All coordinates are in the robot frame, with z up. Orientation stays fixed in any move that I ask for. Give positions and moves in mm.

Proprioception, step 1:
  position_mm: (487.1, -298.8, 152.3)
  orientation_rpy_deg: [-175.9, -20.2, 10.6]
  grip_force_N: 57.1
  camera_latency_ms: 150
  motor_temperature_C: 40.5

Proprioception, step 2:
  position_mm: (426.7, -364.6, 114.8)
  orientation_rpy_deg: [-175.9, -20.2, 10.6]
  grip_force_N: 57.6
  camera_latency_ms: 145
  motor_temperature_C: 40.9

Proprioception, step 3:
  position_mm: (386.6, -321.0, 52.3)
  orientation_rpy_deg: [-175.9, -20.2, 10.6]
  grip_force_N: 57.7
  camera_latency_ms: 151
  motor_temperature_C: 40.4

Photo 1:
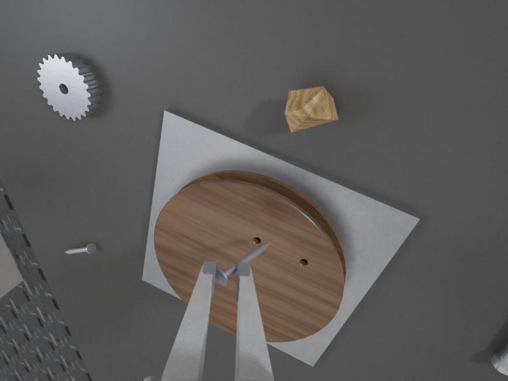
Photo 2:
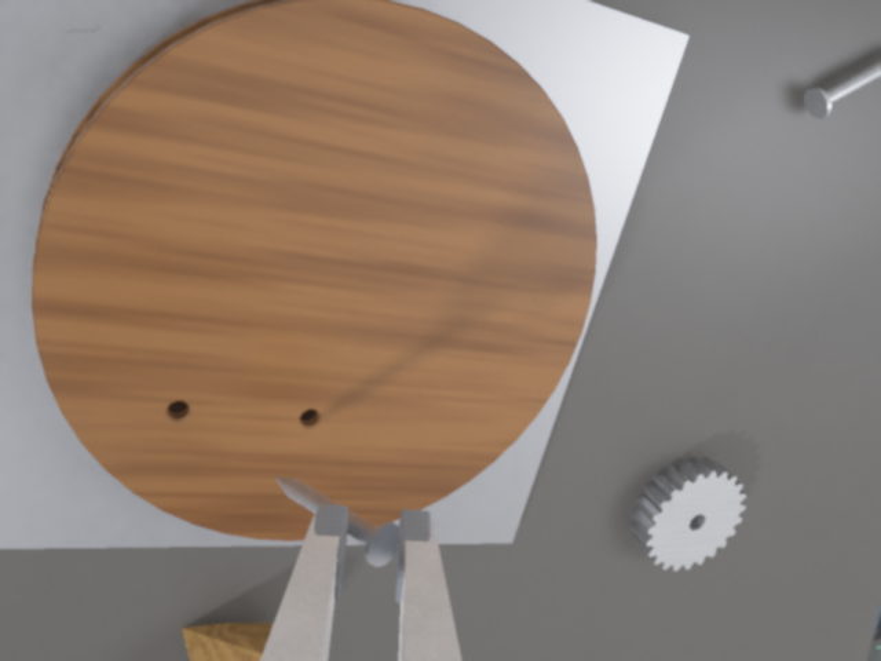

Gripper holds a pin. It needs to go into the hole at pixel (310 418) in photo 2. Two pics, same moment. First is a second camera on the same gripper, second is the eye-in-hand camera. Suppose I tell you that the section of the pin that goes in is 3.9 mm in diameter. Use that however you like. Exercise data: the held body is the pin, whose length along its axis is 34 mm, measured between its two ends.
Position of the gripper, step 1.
(487.1, -298.8, 152.3)
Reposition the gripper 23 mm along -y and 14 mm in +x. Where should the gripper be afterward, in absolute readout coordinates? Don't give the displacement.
(400.6, -344.0, 52.3)
